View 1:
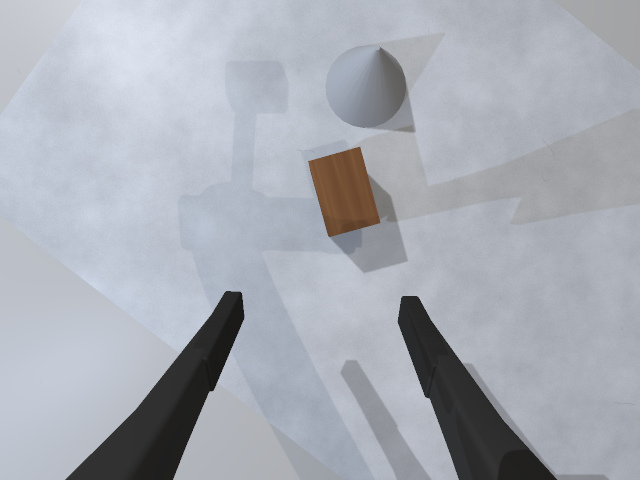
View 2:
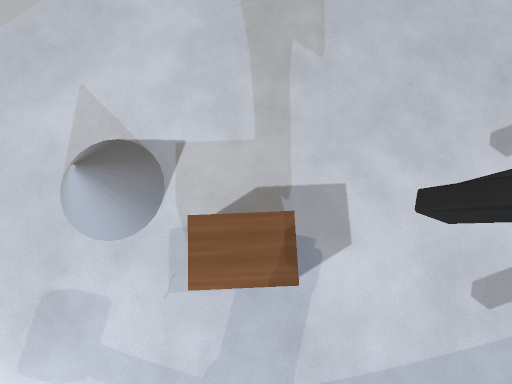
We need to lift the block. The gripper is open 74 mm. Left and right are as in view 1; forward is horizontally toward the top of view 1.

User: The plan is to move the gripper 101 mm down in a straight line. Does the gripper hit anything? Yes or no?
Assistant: Yes
